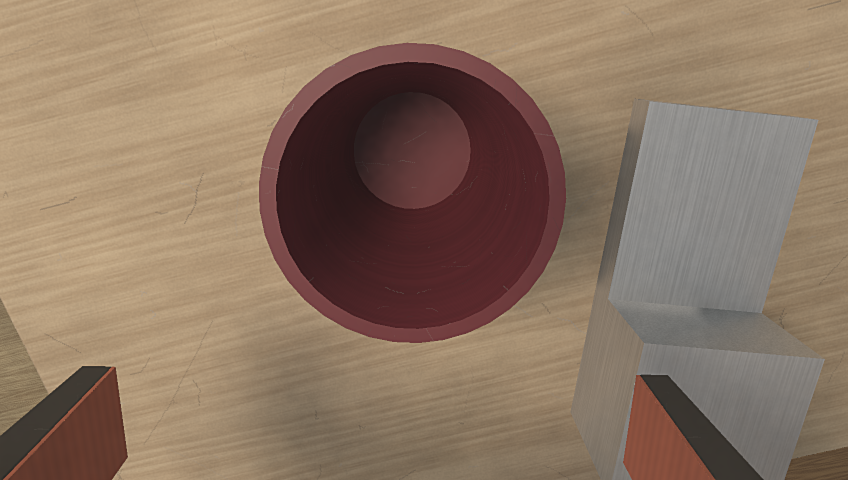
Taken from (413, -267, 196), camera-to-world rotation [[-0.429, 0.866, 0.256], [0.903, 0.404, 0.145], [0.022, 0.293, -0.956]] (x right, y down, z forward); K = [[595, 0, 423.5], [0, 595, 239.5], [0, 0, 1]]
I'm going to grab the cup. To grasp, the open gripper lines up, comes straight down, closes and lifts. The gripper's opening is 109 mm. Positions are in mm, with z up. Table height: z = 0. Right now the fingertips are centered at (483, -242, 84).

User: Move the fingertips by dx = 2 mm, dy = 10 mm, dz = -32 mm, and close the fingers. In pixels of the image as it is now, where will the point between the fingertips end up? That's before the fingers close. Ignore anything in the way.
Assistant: (416, 368)

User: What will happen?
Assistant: The fingers miss it, and close on air.
